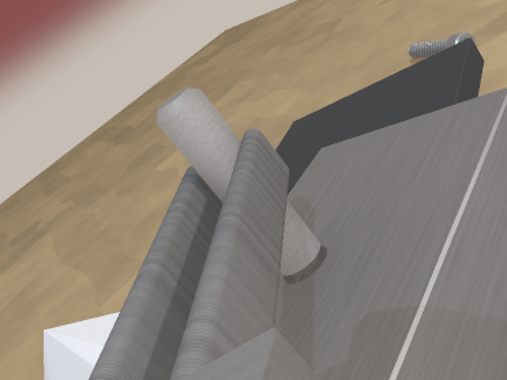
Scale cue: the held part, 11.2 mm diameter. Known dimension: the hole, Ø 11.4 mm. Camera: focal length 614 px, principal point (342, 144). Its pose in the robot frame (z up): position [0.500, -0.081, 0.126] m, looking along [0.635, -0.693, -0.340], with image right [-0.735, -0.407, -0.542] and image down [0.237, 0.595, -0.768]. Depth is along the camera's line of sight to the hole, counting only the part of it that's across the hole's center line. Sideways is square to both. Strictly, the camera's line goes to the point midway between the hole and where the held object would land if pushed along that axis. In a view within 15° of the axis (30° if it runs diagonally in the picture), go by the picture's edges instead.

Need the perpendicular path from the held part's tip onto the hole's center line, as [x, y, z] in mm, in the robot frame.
[0.1, 0.0, 0.0]
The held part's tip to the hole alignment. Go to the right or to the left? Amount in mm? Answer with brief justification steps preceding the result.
Tip at (304, 263), hole at (304, 263)
Gap along the axis ≈ 0.1 mm
Pushed straight in, it lands at (305, 263)
Its miss has a component of 0.3 px to the right
Scale that way ≈ 4.4 px/mm
Offset = 0.3 / 4.4 = 0.1 mm
So: left, 0.1 mm
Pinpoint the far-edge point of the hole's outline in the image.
(298, 255)
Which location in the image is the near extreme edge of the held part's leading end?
(309, 269)
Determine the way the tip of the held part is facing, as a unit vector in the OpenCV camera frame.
[0.54, 0.77, 0.34]
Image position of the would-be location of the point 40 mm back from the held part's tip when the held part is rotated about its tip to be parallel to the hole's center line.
(196, 128)
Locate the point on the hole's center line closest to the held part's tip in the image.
(304, 263)
